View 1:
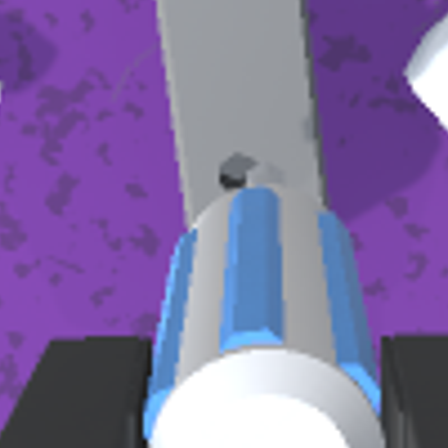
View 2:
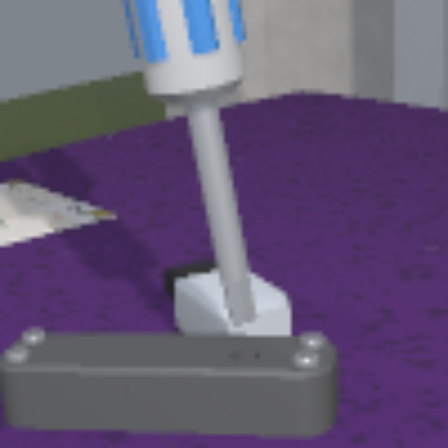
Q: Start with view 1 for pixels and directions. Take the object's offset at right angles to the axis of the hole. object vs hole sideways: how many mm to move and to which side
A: 3.5 mm, left

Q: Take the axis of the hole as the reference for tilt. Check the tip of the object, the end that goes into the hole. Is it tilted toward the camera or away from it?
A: Away from it

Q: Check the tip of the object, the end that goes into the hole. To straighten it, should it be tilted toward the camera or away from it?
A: Toward the camera

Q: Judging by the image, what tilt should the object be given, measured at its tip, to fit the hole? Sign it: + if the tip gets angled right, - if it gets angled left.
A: -2.3°

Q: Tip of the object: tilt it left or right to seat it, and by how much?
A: Left by 2.3°

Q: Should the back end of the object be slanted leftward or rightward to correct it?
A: It should be slanted rightward.
